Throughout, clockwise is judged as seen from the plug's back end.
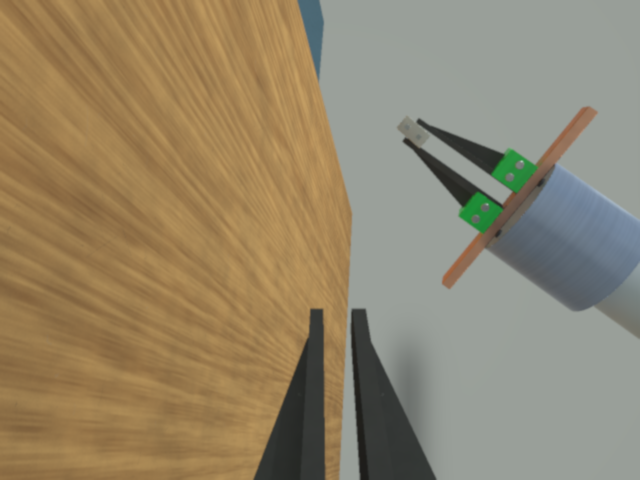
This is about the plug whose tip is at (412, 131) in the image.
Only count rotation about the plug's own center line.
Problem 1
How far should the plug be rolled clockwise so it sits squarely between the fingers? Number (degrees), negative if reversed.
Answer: 6
